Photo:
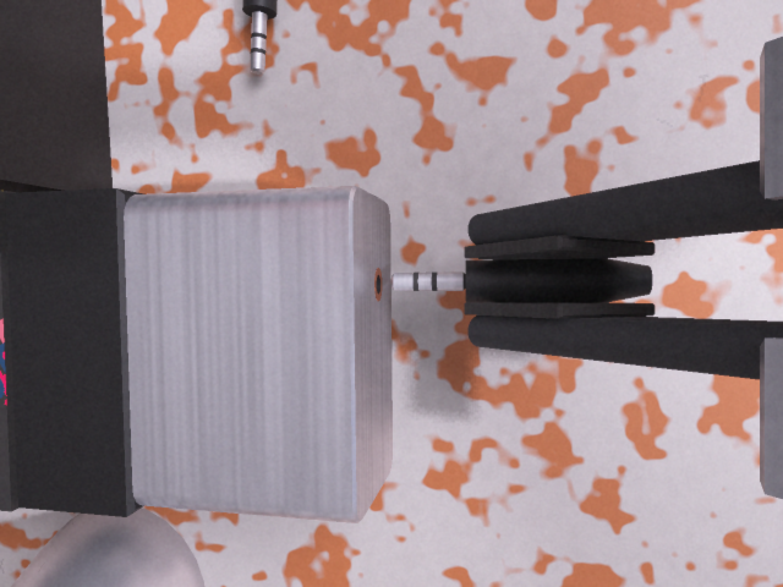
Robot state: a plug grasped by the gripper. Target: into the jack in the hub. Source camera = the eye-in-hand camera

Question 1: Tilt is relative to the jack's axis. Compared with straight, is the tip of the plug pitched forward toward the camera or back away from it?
The tip is pitched forward toward the camera.
